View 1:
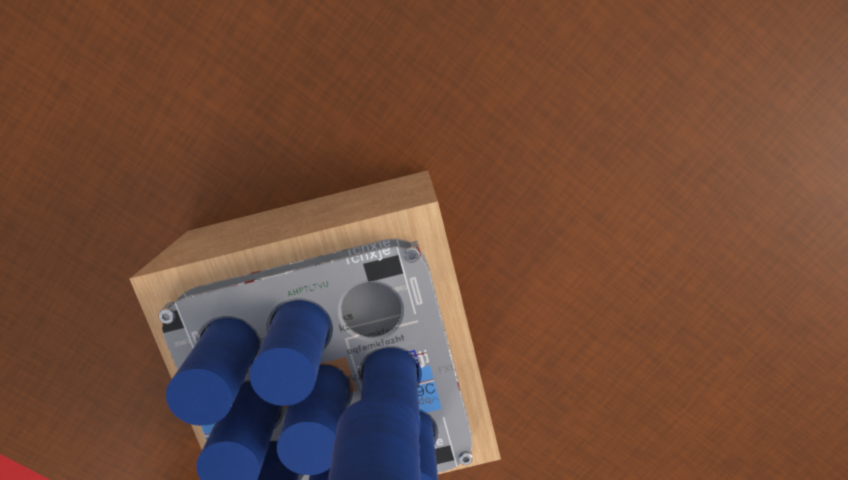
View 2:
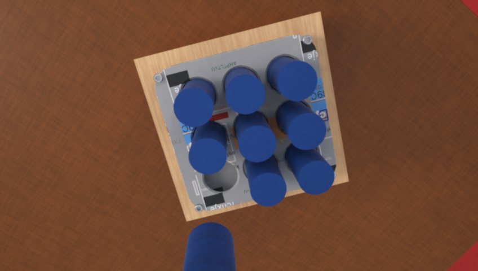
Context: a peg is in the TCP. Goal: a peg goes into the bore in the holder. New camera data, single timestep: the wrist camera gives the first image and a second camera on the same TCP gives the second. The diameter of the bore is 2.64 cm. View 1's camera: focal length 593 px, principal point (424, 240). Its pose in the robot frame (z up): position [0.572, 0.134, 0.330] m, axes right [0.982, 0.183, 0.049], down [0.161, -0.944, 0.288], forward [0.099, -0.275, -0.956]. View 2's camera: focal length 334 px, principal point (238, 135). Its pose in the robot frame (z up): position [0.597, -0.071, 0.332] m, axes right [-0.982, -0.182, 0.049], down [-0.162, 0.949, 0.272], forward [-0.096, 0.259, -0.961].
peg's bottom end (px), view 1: (377, 431)
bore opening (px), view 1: (371, 311)
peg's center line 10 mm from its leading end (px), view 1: (376, 454)
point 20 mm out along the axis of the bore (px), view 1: (369, 331)
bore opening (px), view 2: (220, 176)
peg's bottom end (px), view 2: (210, 243)
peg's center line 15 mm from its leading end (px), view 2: (209, 260)
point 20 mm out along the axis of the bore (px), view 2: (220, 187)
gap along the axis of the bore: 88.3 mm
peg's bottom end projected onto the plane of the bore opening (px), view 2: (214, 177)
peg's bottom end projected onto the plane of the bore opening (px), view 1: (382, 310)

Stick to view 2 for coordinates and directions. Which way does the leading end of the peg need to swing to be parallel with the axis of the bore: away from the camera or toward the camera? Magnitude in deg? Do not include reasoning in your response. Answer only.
3° toward

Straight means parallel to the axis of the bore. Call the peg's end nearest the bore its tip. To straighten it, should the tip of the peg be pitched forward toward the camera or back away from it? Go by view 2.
The tip should be pitched forward toward the camera.

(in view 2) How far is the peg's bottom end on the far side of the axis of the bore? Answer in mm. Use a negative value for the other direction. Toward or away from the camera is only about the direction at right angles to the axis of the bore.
0.3

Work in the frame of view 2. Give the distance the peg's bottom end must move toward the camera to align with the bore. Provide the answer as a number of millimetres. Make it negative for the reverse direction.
0.3

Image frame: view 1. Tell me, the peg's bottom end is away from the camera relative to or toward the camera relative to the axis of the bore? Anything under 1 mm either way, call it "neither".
neither
